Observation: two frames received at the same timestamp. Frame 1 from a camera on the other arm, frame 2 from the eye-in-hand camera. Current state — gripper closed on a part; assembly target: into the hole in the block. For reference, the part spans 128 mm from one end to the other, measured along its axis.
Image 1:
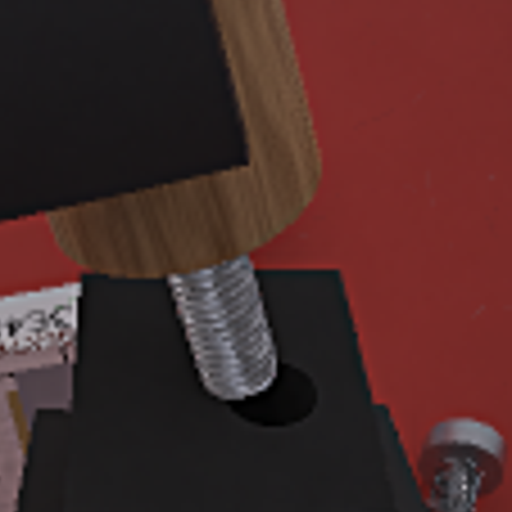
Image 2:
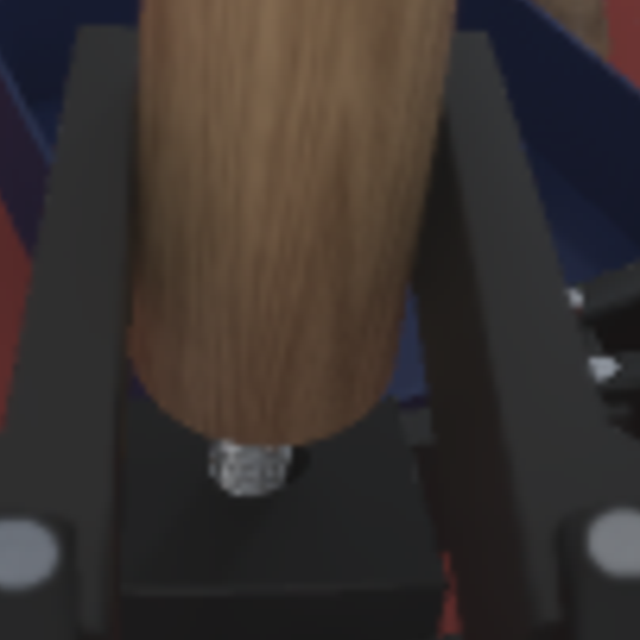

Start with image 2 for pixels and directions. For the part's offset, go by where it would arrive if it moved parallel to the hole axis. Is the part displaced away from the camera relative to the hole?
No
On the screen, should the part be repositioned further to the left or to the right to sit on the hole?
It should be repositioned further to the right.
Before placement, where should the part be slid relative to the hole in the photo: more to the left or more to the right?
It should be slid more to the right.
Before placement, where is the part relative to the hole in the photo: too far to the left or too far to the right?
It's too far to the left.
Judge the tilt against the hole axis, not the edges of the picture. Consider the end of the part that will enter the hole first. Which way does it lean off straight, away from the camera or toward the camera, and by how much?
Away from the camera, 16°
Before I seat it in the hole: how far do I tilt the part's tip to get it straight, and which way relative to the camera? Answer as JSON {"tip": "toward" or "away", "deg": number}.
{"tip": "toward", "deg": 16}
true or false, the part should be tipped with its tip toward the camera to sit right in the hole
true
